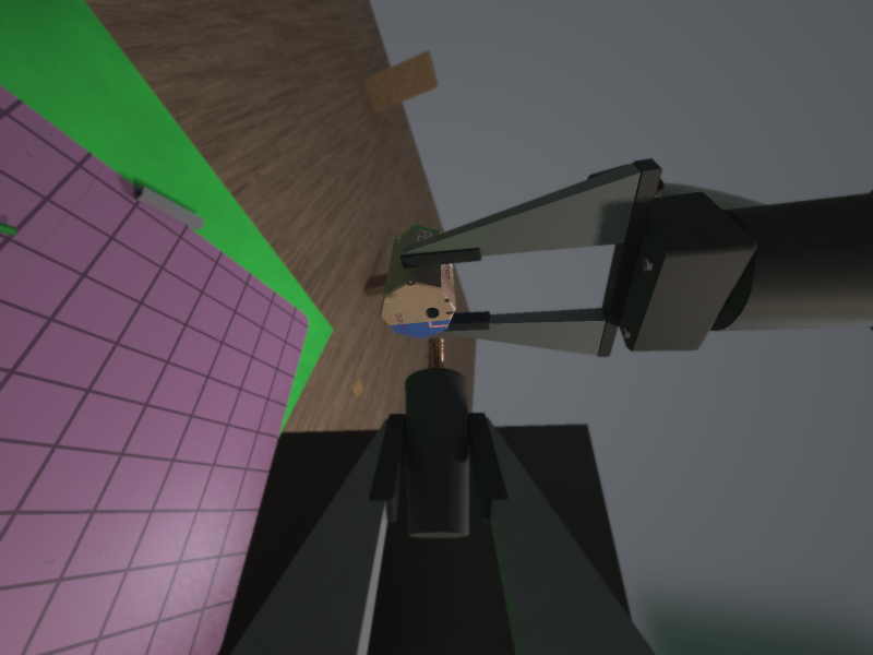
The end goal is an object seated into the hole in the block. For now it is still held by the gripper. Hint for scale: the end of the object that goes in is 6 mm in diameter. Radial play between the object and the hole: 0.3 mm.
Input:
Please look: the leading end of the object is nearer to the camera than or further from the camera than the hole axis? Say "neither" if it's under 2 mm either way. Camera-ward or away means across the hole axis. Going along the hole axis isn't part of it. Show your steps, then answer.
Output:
Leading end at x=435, y=341, hole at x=432, y=313
Gap along the axis ≈ 20.6 mm
Pushed straight in, it lands at x=435, y=308
Its miss has a component of 5.0 px nearer to the camera
Scale that way ≈ 1.64 px/mm
Offset = 5.0 / 1.64 = 3.0 mm
Answer: nearer
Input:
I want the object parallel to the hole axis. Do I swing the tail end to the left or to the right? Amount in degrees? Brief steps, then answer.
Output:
Leading end at x=435, y=341
50 mm back along its center line: x=437, y=472
If it were straight, that would be at x=435, y=465
The difference has a component of 2.4 px to the right
At about 3.32 px/mm, that's 2.4 / 3.32 = 0.7 mm
Its tail end leans asin(0.7 / 50) = 1° that way, so its leading end points to the left
Answer: 1° left
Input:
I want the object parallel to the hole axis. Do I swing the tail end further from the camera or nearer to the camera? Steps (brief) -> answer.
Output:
If it were straight, the object would be seen about 47° from end-on
It's seen about 54° from end-on
Its tail end leans 54 - 47 = 7° further from the camera, so its leading end points nearer to the camera
Answer: nearer
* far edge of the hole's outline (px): x=432, y=318
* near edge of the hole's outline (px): x=432, y=307
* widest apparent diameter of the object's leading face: 14 px
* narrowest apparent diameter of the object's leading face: 8 px
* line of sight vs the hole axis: 42°
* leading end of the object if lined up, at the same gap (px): x=431, y=346
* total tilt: 7°
